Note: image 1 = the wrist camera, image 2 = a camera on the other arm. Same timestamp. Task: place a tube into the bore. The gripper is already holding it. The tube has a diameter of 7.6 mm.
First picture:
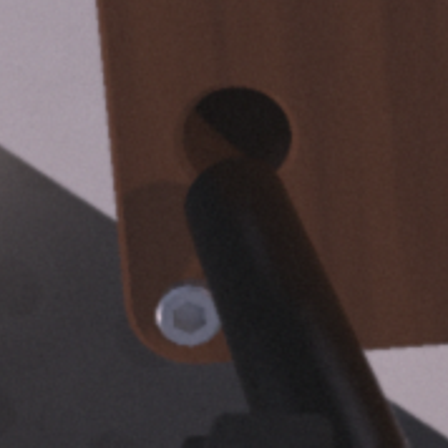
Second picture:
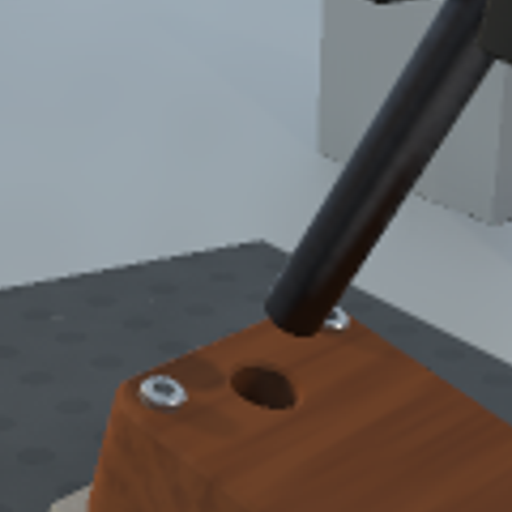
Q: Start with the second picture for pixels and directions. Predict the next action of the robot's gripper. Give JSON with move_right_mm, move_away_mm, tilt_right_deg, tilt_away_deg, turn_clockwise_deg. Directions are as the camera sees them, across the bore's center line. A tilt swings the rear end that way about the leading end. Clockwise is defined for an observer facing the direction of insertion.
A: {"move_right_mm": -0.4, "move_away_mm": 0.7, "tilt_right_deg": -11, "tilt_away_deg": 10, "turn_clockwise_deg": 0}
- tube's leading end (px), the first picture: [235, 203]
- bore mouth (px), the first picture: [236, 140]
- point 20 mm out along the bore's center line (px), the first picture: [215, 251]
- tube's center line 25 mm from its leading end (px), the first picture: [308, 383]
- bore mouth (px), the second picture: [266, 384]
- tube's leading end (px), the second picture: [293, 312]
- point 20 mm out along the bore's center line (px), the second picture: [311, 247]
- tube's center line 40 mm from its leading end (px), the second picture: [455, 54]
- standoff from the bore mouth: 11.3 mm
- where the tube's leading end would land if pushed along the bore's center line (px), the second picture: [268, 388]
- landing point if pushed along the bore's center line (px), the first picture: [246, 145]
